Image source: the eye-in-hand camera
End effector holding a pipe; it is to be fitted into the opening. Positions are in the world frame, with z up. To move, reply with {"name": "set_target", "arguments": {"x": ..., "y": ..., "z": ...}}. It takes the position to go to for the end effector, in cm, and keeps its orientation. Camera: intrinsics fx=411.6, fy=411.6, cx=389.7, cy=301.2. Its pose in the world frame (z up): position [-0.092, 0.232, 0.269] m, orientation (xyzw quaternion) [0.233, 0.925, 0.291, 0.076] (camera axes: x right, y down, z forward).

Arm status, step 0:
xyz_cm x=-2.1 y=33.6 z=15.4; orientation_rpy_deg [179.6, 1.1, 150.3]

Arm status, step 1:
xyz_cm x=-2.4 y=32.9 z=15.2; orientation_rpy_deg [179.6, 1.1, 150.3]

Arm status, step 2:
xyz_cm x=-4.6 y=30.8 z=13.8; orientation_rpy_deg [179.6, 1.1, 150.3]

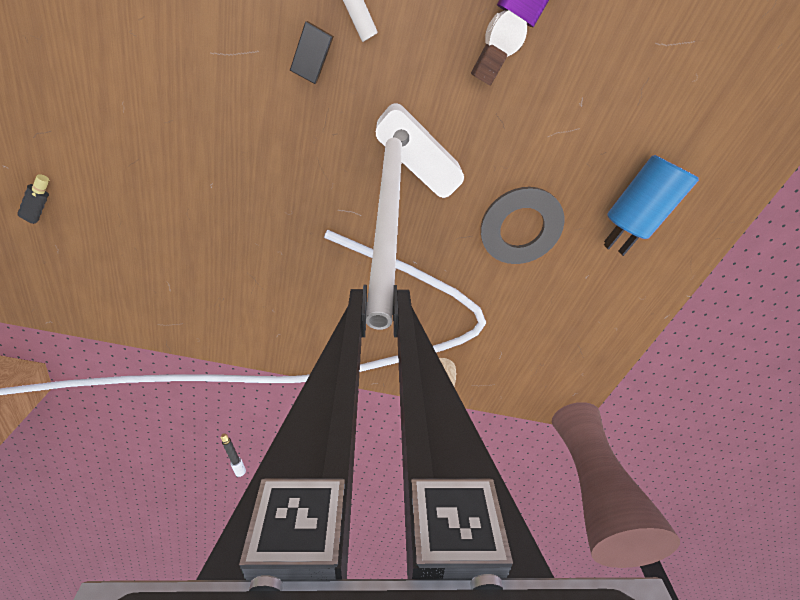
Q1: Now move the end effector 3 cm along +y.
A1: {"name": "set_target", "arguments": {"x": -4.6, "y": 33.8, "z": 13.8}}
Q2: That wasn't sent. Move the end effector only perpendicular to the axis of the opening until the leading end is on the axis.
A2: {"name": "set_target", "arguments": {"x": -5.1, "y": 30.8, "z": 13.8}}
